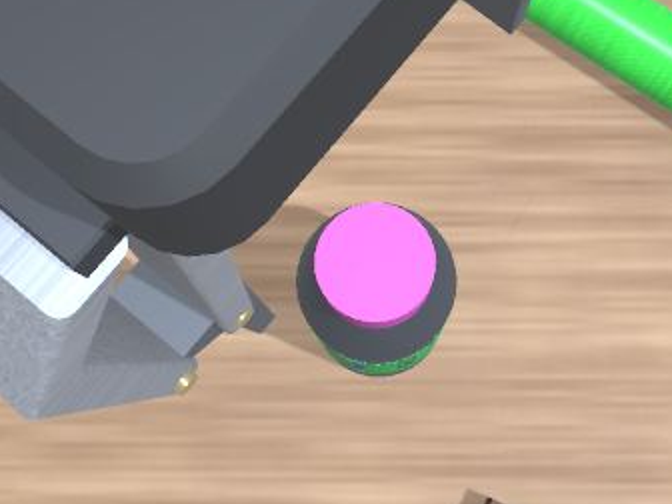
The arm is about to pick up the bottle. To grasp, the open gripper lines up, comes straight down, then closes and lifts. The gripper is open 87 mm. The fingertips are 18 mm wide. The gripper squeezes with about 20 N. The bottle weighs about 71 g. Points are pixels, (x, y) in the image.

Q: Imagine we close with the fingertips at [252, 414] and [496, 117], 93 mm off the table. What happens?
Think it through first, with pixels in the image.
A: Way in: clear.
Between the pads: nothing. They close 6 mm short of it.
Answer: The fingers miss it, and close on air.
